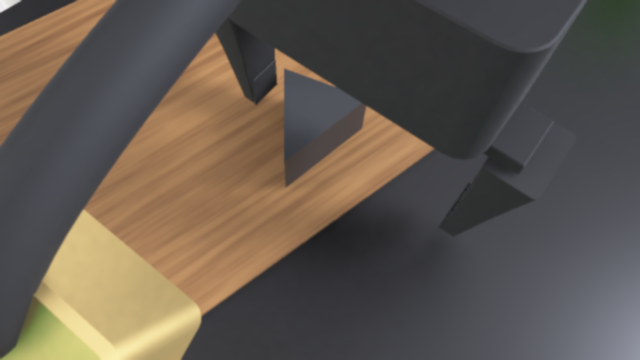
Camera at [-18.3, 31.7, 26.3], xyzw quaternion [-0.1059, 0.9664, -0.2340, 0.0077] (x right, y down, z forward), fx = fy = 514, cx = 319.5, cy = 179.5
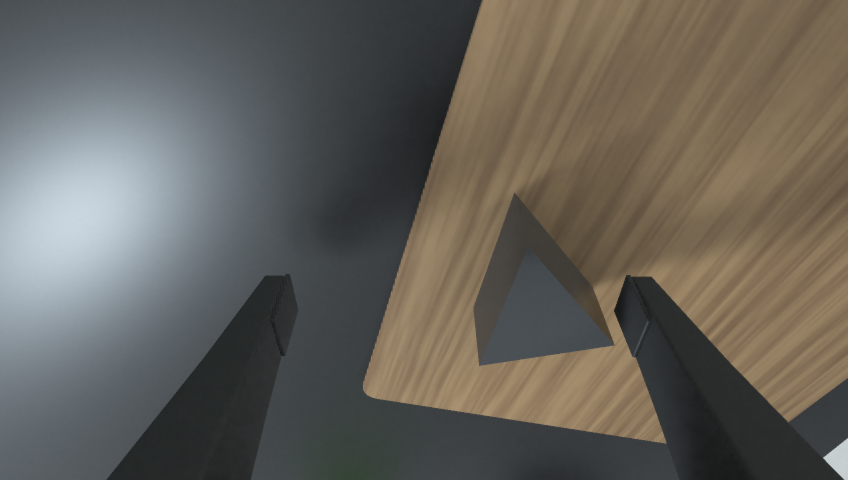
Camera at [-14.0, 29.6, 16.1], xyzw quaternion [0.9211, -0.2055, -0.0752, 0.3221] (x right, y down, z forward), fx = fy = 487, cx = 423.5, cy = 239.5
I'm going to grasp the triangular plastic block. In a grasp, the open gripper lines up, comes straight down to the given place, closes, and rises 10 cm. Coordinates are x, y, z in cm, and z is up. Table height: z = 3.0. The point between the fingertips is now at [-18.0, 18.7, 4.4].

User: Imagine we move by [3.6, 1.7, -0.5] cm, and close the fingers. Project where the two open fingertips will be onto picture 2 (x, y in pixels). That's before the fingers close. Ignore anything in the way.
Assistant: [364, 209] and [723, 209]

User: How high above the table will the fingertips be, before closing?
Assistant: 0.9 cm

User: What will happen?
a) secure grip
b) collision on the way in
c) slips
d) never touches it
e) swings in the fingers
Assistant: a
